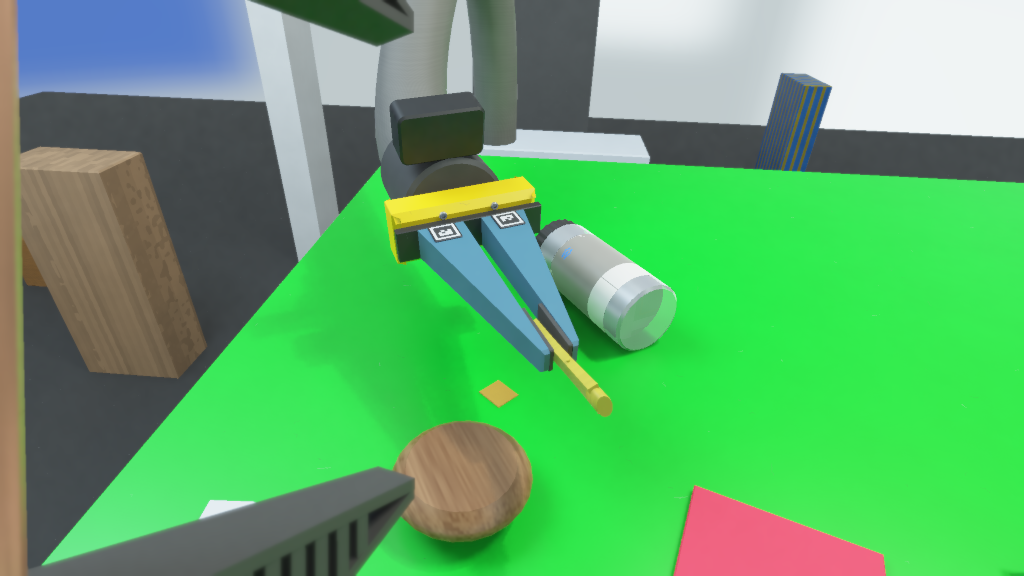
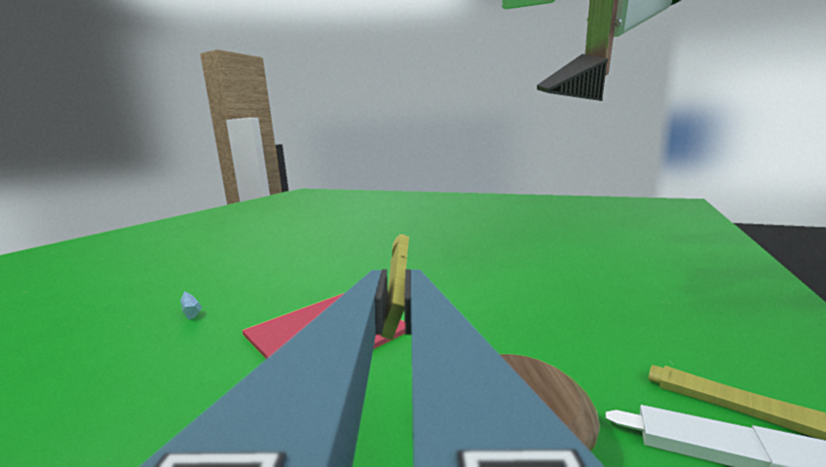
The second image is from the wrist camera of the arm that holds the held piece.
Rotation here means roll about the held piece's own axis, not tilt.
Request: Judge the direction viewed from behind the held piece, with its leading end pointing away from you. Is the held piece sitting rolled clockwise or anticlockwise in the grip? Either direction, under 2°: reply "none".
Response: clockwise
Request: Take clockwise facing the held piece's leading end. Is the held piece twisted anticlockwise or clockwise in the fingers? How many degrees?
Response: 19° anticlockwise
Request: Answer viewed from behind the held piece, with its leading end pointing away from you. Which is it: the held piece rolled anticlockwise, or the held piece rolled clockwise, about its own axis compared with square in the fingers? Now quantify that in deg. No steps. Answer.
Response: 19° clockwise
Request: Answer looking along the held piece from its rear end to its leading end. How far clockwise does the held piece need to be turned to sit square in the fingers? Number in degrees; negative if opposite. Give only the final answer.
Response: -19
